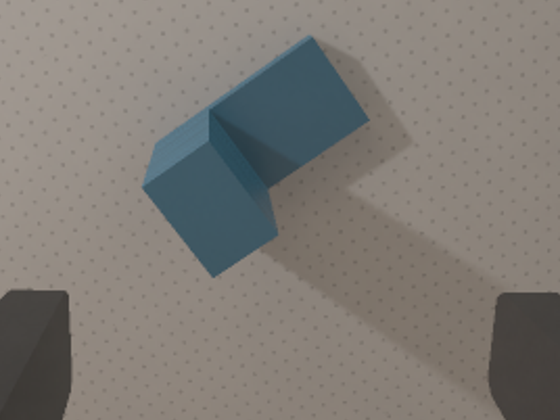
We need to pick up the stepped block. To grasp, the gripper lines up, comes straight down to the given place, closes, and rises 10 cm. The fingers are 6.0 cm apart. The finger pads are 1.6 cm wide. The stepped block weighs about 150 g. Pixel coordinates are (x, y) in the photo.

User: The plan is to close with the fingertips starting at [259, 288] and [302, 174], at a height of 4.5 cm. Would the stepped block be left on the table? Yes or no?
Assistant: Yes
